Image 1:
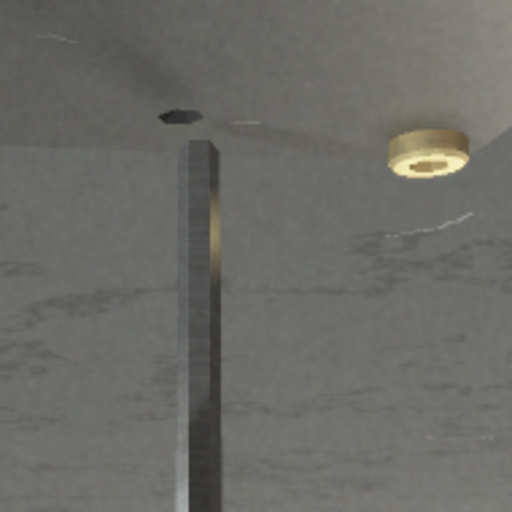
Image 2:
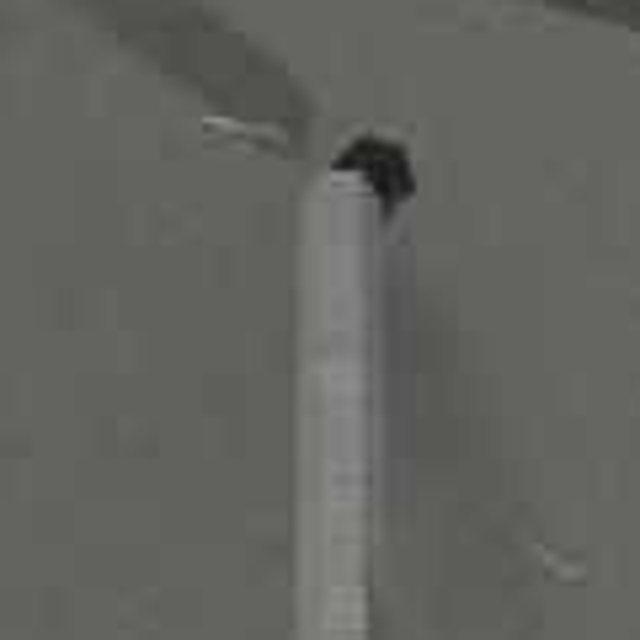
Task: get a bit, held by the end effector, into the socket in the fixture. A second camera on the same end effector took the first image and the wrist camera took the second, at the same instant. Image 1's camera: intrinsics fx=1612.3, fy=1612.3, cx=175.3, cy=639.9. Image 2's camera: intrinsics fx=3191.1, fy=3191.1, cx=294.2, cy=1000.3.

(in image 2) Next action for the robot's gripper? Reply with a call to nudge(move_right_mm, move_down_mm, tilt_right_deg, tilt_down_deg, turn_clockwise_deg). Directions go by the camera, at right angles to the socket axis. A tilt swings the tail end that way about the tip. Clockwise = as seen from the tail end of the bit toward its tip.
nudge(1.4, -0.2, -2, -20, 14)
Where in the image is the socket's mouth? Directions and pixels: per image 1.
(180, 117)
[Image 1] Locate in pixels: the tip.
(198, 149)
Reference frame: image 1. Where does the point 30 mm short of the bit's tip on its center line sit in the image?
(199, 484)
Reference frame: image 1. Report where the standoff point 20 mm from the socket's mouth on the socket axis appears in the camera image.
(189, 363)
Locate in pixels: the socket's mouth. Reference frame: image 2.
(373, 178)
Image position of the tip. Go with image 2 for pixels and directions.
(340, 197)
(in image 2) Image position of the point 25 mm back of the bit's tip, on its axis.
(341, 568)
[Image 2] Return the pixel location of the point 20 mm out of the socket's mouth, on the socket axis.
(360, 299)
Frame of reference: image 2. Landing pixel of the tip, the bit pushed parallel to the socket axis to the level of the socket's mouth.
(342, 182)
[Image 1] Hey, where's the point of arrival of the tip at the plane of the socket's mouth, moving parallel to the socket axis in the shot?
(197, 115)
